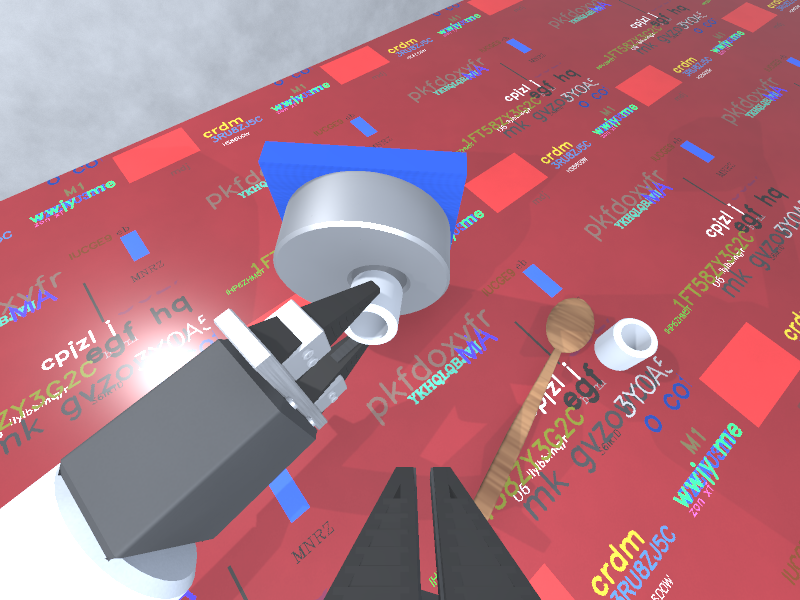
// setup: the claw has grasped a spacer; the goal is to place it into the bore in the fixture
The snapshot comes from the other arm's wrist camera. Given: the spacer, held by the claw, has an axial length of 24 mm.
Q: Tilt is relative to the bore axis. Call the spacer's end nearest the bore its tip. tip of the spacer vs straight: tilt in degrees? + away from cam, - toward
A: +21°
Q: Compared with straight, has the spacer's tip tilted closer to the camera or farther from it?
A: Farther from the camera.
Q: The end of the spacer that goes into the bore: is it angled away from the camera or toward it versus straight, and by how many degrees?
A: Away from the camera, 21°
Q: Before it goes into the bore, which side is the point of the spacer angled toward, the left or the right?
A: It's angled toward the right.
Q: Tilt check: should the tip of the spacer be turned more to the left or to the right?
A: left
